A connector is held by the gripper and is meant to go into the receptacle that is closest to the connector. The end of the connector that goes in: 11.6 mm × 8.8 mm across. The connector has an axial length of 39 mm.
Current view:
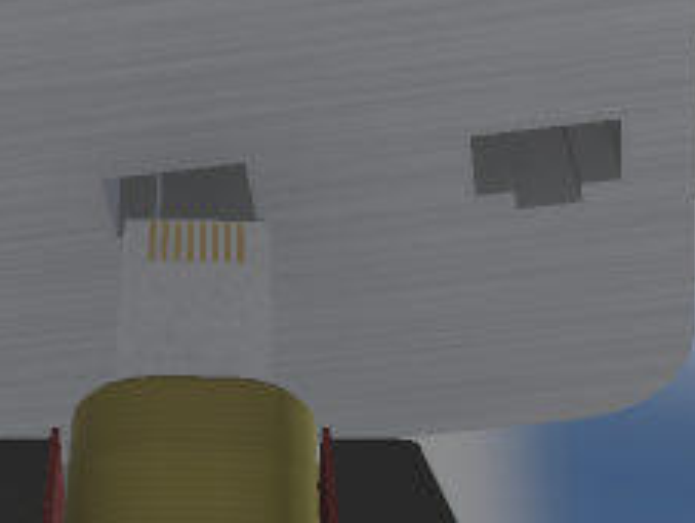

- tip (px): (196, 241)
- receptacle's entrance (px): (180, 200)
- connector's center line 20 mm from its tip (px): (192, 485)
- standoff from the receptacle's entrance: 5 mm
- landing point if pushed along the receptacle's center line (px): (196, 197)
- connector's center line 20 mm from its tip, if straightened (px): (197, 466)
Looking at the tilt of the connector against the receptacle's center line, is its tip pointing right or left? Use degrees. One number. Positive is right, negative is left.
1
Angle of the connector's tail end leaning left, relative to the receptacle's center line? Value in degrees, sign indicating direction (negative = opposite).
1
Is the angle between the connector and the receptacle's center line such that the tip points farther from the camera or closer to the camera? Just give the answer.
closer
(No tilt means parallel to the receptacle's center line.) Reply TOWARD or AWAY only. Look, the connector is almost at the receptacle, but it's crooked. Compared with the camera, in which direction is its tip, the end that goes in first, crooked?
TOWARD
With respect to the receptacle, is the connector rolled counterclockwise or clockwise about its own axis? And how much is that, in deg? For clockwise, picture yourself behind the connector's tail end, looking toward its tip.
clockwise, 9°
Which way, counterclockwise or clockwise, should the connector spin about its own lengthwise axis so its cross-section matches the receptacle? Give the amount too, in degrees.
counterclockwise, 9°
